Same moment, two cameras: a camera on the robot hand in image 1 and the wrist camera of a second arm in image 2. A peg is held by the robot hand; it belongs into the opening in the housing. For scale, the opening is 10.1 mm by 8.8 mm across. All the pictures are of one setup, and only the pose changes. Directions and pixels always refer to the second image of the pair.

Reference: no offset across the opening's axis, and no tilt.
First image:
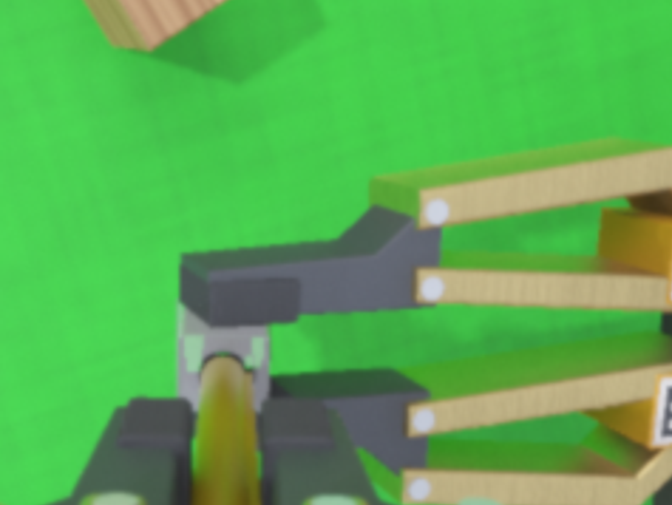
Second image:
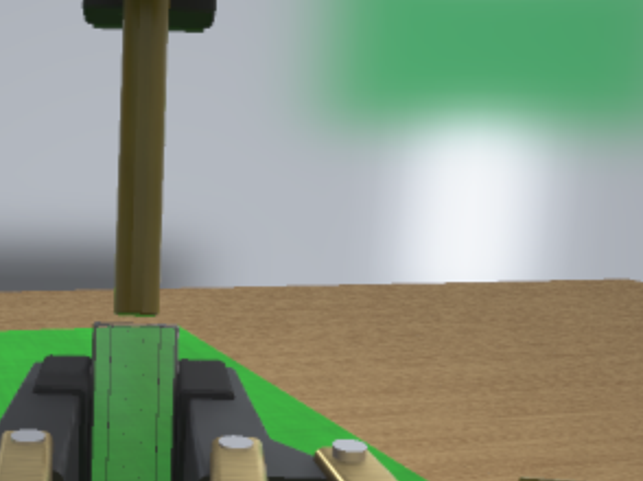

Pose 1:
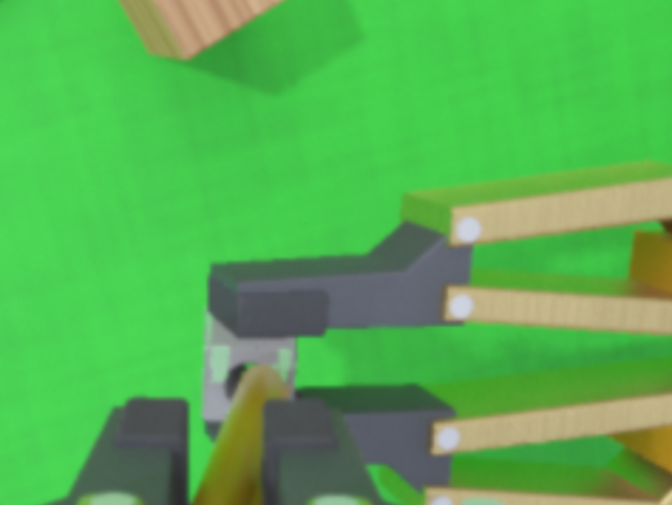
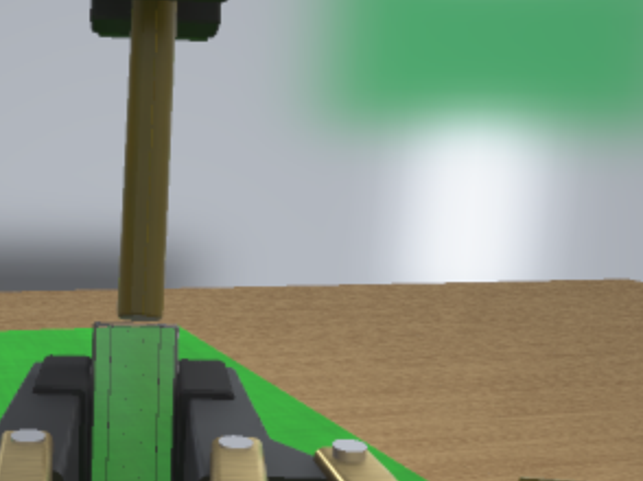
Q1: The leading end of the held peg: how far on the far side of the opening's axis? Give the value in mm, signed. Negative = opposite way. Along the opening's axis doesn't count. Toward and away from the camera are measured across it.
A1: -2
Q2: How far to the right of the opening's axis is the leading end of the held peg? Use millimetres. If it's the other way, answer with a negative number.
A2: 1
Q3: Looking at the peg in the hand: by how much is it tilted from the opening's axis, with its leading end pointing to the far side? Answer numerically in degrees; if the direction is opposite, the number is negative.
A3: -5
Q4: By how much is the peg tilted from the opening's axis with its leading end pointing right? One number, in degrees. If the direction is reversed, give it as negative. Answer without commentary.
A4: -1
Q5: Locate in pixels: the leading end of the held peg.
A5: (139, 318)
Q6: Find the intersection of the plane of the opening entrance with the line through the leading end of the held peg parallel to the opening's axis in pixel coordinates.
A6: (139, 324)

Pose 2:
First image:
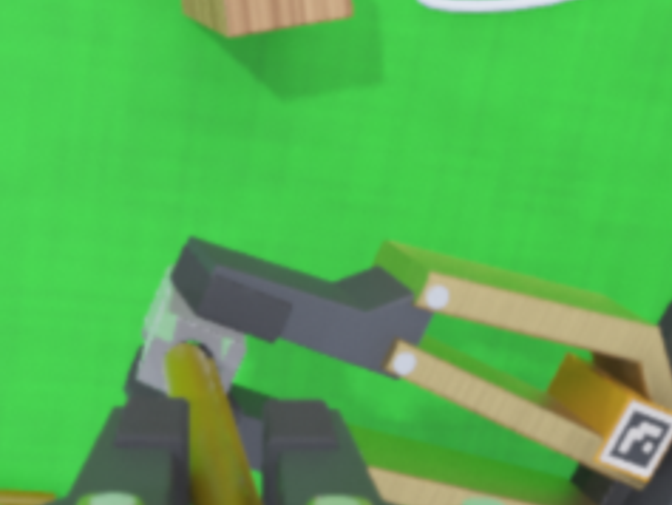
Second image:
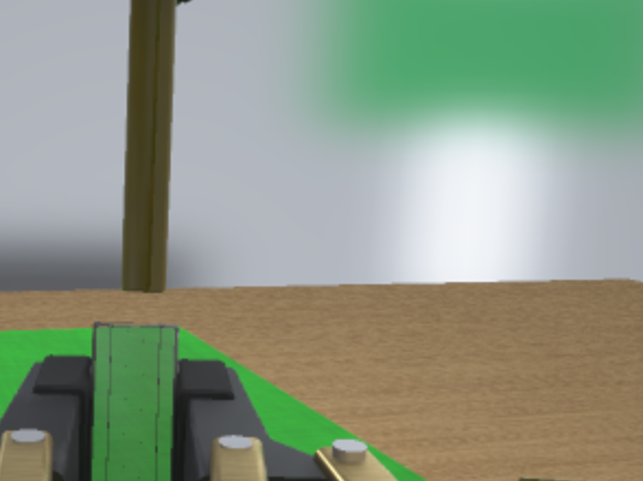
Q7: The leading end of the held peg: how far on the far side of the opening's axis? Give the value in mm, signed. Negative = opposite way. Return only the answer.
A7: 2
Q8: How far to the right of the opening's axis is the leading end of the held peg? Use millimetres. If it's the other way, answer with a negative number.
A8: 1
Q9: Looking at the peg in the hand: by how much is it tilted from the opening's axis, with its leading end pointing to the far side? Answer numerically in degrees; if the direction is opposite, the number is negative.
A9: 7
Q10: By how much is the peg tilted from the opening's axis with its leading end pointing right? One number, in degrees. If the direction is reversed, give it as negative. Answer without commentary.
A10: 0
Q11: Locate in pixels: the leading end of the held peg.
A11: (143, 291)
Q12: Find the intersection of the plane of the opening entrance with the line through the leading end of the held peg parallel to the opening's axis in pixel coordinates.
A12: (142, 325)
